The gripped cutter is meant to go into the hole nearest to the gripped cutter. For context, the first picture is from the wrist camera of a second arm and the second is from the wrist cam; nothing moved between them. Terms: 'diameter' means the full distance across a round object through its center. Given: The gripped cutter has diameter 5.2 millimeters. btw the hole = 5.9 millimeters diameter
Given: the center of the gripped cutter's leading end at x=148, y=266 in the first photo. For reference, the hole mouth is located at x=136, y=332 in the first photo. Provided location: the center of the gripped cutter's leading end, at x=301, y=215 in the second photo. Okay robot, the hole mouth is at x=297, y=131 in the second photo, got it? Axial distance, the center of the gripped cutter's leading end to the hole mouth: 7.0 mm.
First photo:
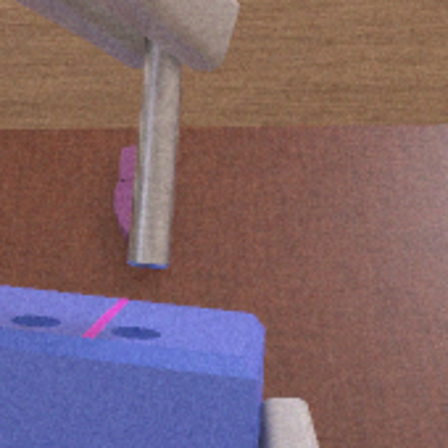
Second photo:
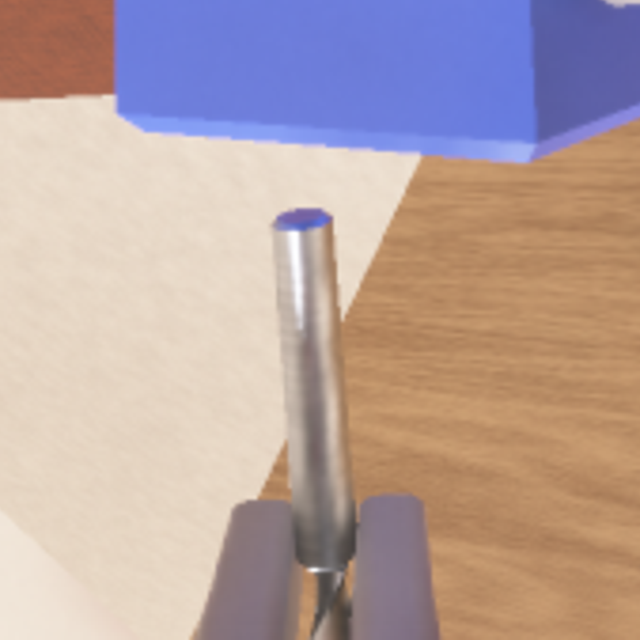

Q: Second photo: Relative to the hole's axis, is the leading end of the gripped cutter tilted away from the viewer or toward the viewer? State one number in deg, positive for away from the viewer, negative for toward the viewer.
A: -3.0
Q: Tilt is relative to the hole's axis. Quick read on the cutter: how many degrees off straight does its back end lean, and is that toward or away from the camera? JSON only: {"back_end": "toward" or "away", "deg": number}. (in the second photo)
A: {"back_end": "away", "deg": 3.0}
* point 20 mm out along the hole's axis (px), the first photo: x=150, y=152
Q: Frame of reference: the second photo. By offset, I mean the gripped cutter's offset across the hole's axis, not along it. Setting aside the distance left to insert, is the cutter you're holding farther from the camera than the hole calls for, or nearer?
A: Farther
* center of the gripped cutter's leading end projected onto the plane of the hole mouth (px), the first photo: x=143, y=331
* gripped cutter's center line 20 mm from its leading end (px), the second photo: x=320, y=464
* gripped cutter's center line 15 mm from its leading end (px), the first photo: x=158, y=135
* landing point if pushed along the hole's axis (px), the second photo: x=299, y=128
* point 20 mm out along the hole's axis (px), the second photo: x=302, y=386
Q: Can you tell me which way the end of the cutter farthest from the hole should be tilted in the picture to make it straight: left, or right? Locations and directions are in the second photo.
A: Left
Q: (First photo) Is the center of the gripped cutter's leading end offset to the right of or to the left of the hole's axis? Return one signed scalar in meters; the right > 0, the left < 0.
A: 0.0008
